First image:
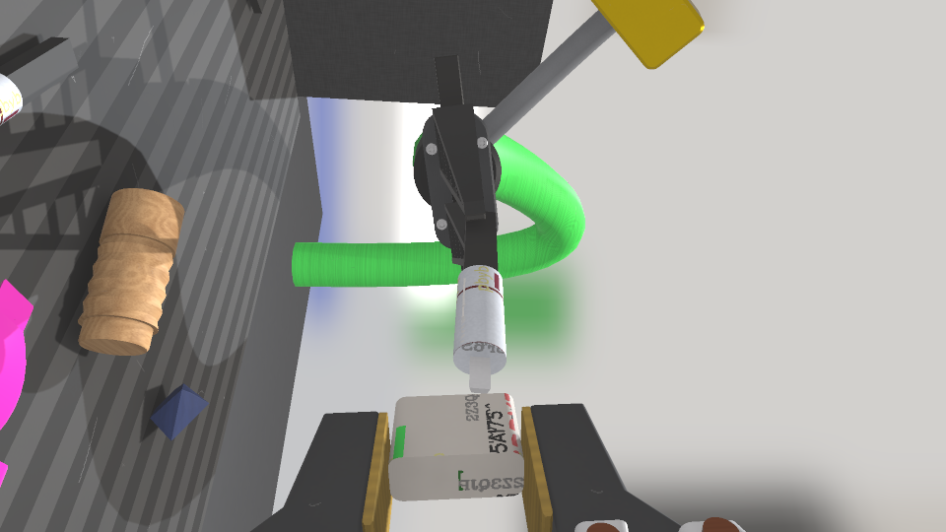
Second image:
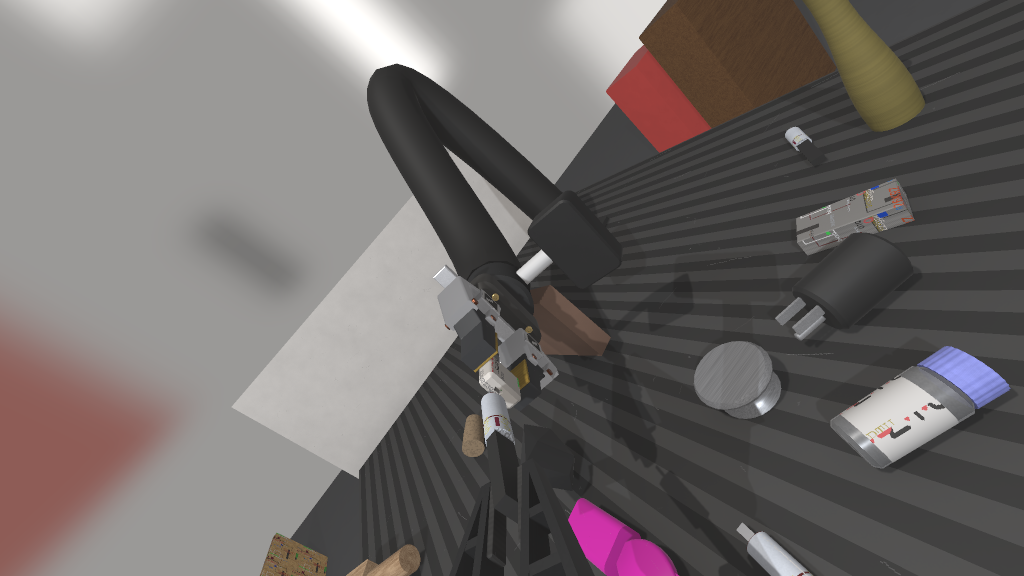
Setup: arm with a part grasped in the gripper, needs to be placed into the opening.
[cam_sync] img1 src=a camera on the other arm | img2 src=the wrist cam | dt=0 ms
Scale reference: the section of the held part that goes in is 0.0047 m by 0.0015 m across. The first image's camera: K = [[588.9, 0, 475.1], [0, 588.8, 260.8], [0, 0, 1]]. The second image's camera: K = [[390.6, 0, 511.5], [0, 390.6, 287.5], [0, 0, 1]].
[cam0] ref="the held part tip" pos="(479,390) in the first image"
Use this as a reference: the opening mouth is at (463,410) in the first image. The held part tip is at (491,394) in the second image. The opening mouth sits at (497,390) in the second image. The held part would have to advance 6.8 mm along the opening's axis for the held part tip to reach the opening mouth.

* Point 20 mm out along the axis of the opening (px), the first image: (460,356)
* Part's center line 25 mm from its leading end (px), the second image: (496,419)
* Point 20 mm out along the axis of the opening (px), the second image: (498,415)
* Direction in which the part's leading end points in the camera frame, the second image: [-0.13, -0.16, 0.98]
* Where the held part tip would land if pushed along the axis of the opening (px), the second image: (491,386)
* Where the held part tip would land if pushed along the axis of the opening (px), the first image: (481,410)
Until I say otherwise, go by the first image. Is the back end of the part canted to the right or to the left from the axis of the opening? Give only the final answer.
Right
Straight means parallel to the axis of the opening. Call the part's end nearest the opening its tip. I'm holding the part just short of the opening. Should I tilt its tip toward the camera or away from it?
Toward the camera.
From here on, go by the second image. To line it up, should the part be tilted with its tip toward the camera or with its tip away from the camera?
Tilt it 9° with its tip toward the camera.
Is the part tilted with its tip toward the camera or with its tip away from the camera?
It's tilted 9° with its tip away from the camera.
